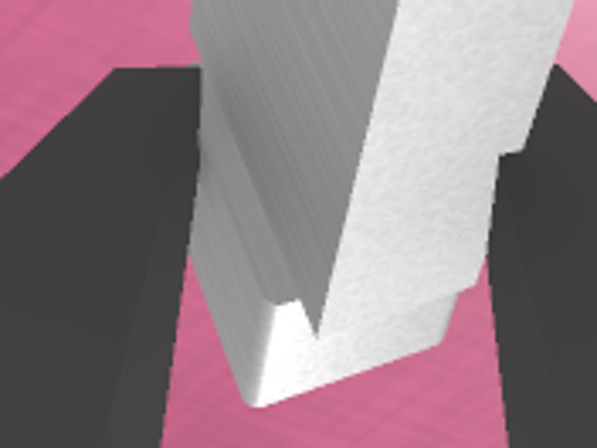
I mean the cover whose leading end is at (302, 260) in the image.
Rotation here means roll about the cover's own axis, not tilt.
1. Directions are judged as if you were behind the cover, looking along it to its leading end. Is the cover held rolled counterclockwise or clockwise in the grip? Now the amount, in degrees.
22.2 deg counterclockwise
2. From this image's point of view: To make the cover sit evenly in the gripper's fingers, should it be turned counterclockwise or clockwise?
clockwise
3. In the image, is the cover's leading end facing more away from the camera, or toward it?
away
